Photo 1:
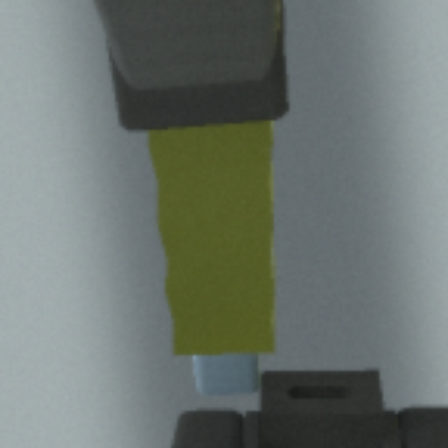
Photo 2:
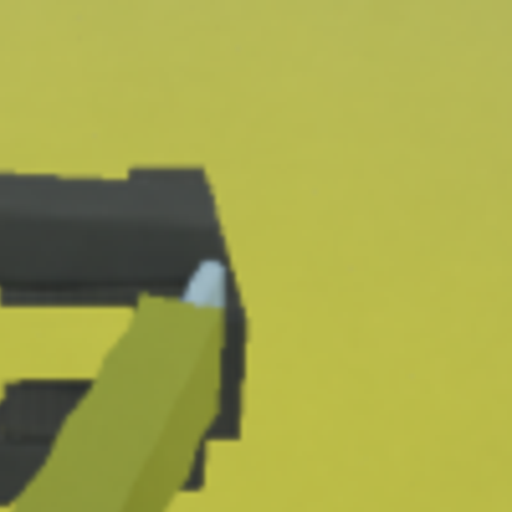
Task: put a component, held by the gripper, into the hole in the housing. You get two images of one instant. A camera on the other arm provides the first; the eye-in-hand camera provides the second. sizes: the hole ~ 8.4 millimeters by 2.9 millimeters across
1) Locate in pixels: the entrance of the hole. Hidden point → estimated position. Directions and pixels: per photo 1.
(320, 392)

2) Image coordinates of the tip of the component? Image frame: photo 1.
(228, 386)

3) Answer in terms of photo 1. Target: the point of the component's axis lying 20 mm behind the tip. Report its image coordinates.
(222, 287)

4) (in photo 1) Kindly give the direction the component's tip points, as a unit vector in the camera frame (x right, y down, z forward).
[0.00, 0.61, 0.79]

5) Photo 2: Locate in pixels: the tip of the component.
(211, 294)

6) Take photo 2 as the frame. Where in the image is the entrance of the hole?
(199, 384)

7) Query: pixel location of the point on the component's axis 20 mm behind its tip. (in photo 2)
(159, 393)

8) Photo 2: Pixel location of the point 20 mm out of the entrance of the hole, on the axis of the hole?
(221, 493)

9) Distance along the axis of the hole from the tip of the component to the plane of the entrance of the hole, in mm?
0.6 mm

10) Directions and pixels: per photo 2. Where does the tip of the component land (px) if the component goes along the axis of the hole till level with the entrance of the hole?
(210, 291)

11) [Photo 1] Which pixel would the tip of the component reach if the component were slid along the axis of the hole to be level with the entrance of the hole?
(228, 390)

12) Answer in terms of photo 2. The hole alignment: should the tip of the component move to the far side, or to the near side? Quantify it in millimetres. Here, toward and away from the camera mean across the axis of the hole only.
11.3 mm to the far side

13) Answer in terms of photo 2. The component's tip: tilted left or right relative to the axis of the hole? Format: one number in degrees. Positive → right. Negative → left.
21

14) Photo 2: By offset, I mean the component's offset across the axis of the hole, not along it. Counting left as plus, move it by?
3.4 mm
